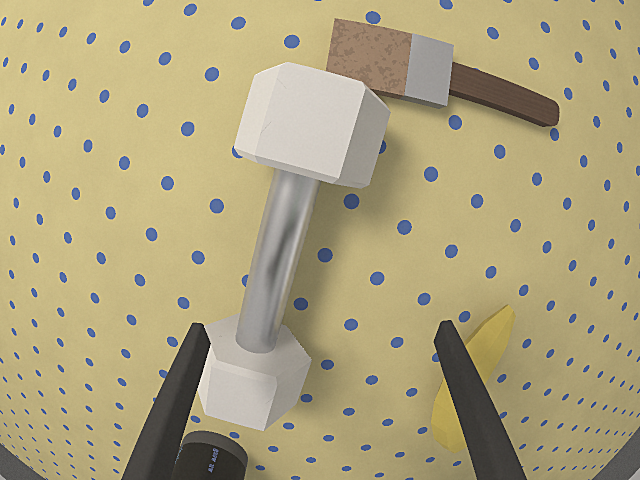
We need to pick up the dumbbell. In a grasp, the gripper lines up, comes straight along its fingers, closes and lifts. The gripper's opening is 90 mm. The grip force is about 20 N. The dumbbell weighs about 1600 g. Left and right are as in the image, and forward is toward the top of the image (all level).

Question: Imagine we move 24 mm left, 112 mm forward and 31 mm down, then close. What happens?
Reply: It slips out as the fingers close.

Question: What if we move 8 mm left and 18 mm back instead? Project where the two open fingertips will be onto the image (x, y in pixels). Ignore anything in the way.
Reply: [196, 369] and [411, 370]

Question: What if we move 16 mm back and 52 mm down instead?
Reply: [240, 312] and [402, 310]

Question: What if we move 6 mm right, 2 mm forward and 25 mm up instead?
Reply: [200, 369] and [475, 363]
